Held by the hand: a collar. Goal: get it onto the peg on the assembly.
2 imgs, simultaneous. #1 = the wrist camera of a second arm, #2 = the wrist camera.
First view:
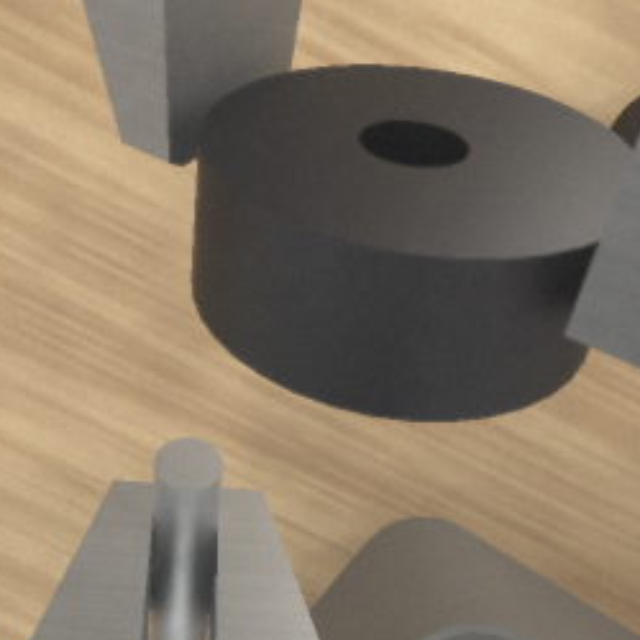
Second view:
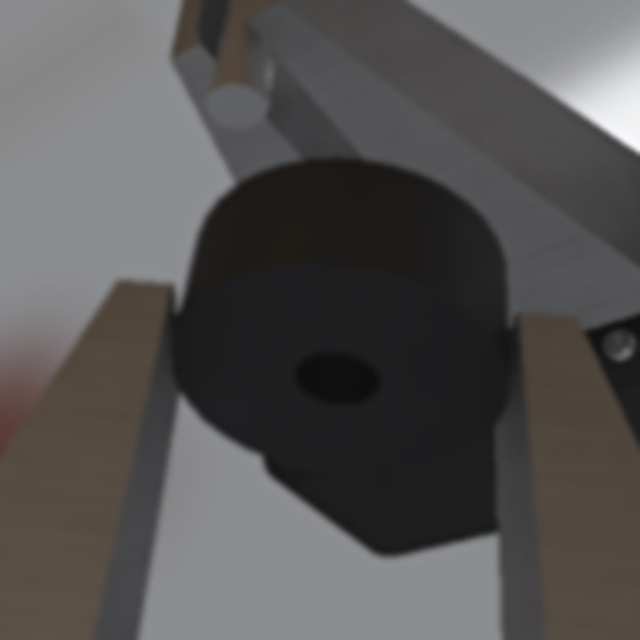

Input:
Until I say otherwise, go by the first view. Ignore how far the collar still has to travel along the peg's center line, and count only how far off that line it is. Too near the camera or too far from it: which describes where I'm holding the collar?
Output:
Too near the camera.

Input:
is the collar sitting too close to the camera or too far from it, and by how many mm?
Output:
too close to the camera, 3.1 mm

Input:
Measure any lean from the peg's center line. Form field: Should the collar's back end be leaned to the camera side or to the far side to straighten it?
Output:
The back end should be leaned 3° to the camera side.

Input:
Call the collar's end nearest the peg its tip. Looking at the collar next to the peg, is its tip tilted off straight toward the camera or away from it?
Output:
Its tip is tilted off toward the camera.

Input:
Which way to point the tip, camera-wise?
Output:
Away from the camera.

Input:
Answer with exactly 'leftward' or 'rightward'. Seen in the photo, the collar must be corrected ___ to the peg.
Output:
leftward

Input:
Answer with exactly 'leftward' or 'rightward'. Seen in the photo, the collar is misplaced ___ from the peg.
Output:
rightward

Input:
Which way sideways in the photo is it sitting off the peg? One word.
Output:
right
